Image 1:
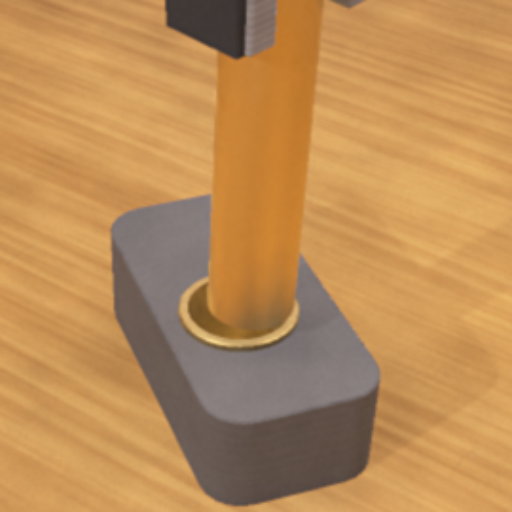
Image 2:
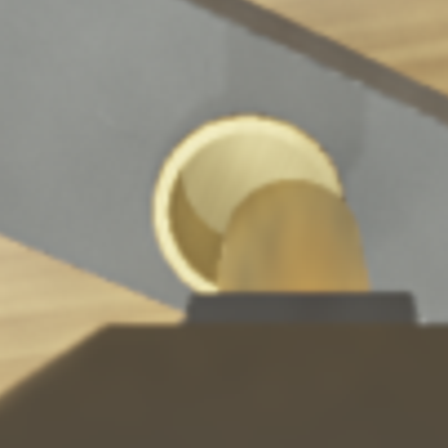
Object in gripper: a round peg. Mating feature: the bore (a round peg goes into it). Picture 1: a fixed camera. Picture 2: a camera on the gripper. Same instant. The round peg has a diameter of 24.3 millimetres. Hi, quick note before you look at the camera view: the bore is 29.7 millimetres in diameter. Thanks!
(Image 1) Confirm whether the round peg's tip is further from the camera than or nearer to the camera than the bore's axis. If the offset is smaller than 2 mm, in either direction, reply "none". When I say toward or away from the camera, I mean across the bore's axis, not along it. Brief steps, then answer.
Image 1: tip at (251, 302), bore at (238, 306)
Image 2: tip at (292, 247), bore at (249, 215)
Let g be the gap along the axis, d the offset away from image 1's camera, and s the offset to the right in image 1
s ≈ 3.4 mm
In image 1 it looks 1.3 mm out along the axis: 0.79 g + 0.61 d = 1.3
In image 2 it looks 4.4 mm out along the axis: 0.29 g - 0.6 d - 0.75 s = 4.4
Solving: g = 7.7 mm, d = -7.9 mm
Final answer: Nearer
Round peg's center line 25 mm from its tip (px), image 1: (256, 227)
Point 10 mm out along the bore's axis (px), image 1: (239, 278)
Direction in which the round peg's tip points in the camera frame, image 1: [0.01, 0.70, 0.71]
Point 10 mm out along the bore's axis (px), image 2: (247, 233)
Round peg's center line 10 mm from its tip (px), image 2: (292, 266)
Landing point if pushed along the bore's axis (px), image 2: (292, 234)
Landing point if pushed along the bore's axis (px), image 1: (249, 324)
